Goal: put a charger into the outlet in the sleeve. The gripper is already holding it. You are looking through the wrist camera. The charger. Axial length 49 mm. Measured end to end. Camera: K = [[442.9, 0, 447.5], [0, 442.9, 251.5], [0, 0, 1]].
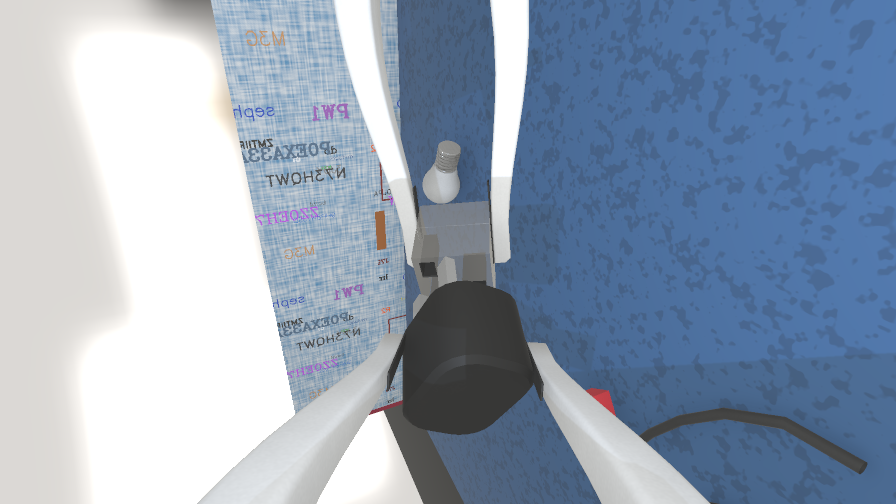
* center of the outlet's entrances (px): (455, 287)
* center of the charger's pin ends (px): (454, 288)
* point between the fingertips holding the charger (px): (464, 343)
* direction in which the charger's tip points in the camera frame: [-0.07, -0.67, 0.74]
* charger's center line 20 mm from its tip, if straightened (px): (451, 329)
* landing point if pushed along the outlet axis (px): (454, 280)

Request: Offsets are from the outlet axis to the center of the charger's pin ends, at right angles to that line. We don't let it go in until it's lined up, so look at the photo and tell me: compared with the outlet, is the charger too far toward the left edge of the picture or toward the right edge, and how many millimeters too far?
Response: Toward the left edge, 0.6 mm

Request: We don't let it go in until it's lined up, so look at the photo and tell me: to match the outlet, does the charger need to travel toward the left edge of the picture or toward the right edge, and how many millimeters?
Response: Toward the right edge, 0.6 mm

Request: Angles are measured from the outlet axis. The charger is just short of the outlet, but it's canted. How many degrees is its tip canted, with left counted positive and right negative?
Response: +8°

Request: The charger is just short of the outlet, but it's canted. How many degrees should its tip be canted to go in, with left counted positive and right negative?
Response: -8°

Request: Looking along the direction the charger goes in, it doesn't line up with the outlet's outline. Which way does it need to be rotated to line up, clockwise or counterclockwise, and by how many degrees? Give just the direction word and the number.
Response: counterclockwise 36

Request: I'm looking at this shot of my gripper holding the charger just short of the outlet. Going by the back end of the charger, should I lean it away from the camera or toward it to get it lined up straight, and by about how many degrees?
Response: Away from the camera, 2°

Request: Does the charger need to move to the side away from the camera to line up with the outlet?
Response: Yes

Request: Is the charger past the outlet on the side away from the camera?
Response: No
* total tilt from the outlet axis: 8°
